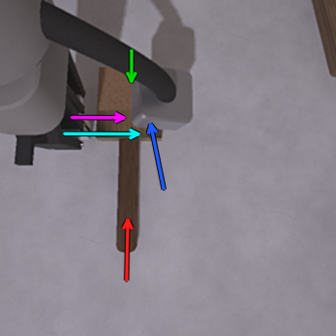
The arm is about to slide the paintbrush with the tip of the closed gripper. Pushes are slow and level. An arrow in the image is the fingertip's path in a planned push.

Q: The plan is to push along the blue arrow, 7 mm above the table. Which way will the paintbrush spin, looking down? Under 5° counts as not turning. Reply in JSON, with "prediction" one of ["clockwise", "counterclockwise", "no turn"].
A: {"prediction": "counterclockwise"}

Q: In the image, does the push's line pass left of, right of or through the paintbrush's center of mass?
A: Right of it

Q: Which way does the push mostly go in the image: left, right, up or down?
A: up

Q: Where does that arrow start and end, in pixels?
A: From (163, 188) to (150, 124)
